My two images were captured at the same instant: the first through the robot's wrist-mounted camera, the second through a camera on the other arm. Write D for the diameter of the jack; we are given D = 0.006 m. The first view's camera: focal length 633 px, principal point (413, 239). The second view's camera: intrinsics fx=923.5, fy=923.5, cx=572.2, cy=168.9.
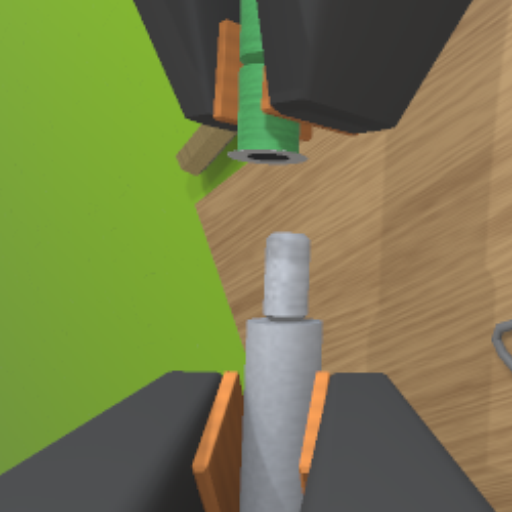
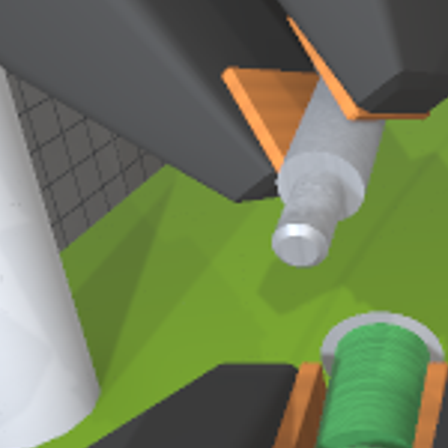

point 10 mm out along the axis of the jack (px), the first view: (266, 228)
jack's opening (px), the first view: (268, 157)
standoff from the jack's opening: 11.3 mm
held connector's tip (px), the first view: (288, 233)
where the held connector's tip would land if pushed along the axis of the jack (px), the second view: (274, 331)
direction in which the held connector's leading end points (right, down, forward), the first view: [0.03, -1.00, 0.03]
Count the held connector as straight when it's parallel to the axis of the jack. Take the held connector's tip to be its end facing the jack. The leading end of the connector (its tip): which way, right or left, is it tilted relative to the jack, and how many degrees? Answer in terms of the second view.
Left, 2°
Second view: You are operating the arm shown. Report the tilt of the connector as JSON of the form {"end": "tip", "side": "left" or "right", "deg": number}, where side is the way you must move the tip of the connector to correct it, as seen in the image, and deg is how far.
{"end": "tip", "side": "right", "deg": 2}
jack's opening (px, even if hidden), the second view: (382, 357)
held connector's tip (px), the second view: (298, 251)
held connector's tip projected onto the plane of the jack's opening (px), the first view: (290, 144)
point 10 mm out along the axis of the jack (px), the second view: (393, 285)
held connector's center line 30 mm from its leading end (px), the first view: (279, 474)
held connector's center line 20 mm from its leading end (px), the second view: (336, 144)
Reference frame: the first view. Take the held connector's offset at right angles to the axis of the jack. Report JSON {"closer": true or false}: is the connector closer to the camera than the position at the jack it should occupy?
{"closer": true}
